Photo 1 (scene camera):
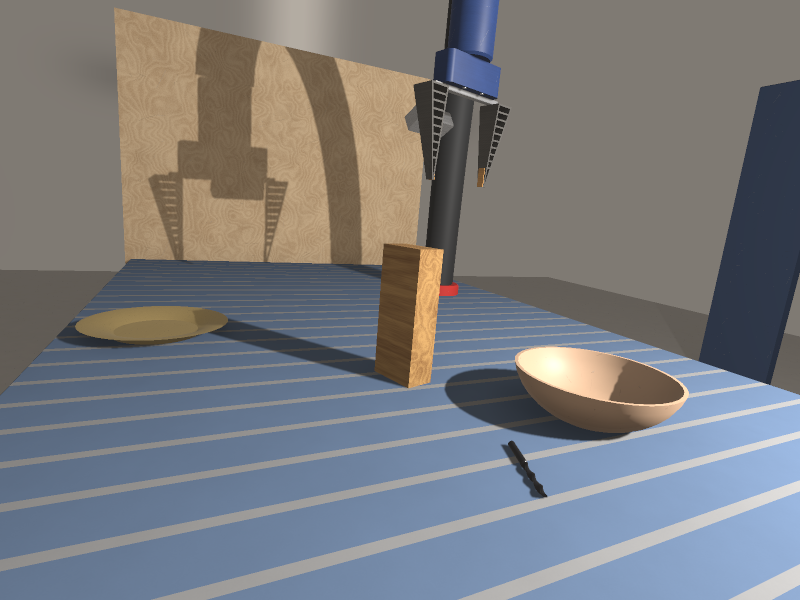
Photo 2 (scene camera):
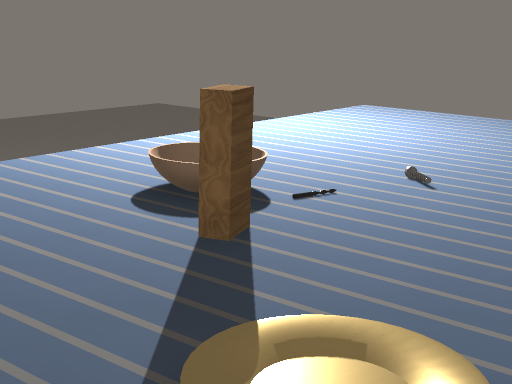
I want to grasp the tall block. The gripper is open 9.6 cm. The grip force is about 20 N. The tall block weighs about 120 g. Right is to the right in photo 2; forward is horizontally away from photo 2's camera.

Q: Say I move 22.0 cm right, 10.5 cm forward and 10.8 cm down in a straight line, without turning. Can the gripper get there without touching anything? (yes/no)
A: no
